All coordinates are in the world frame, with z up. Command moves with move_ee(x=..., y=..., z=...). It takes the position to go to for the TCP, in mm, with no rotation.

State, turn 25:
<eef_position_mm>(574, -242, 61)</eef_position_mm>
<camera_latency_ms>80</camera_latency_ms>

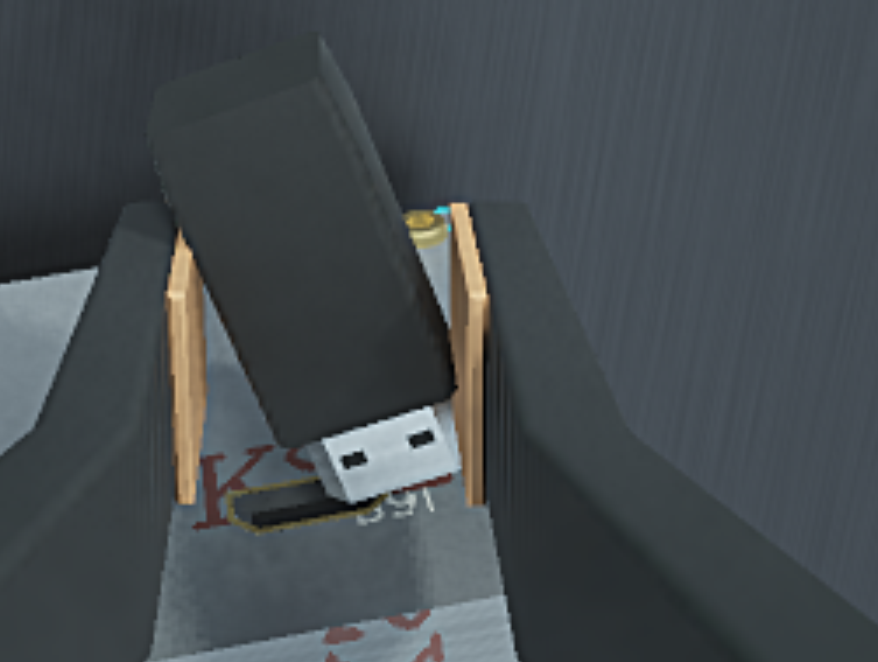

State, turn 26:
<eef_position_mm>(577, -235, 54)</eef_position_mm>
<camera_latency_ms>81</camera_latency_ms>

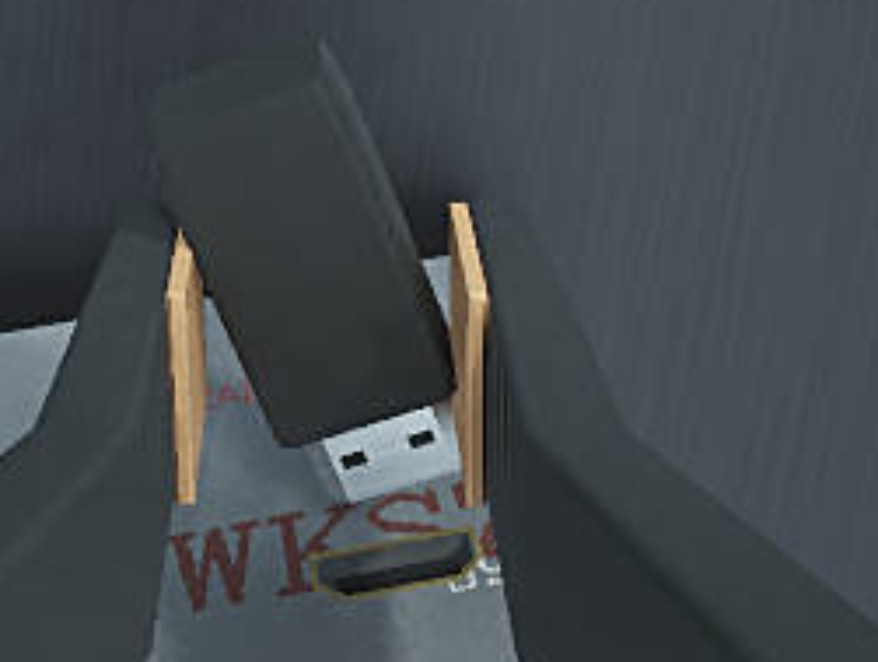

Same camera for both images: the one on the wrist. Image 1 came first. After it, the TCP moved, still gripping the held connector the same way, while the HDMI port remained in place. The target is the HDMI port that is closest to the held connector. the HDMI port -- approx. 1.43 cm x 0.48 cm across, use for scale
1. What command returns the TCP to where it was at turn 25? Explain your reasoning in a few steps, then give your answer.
Now at (577, -235, 54)
Move by (-3, -7, 7)
x: 577 - 3 = 574
y: -235 - 7 = -242
z: 54 + 7 = 61
=> move_ee(x=574, y=-242, z=61)
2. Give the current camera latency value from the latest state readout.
81 ms
